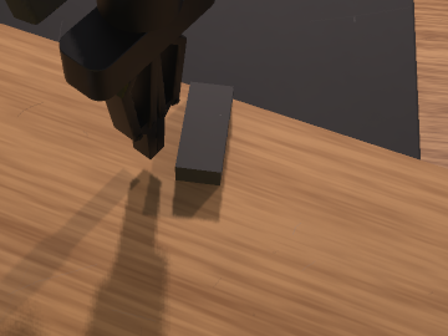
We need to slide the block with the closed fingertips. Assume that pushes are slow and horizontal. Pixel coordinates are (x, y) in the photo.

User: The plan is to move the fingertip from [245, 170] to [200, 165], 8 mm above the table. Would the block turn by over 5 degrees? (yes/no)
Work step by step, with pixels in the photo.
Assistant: In the photo, it goes mostly left.
The center of mass is at [205, 132].
The push's line passes below the center of mass.
Pushing left, below the center of mass, turns it clockwise.
Answer: yes
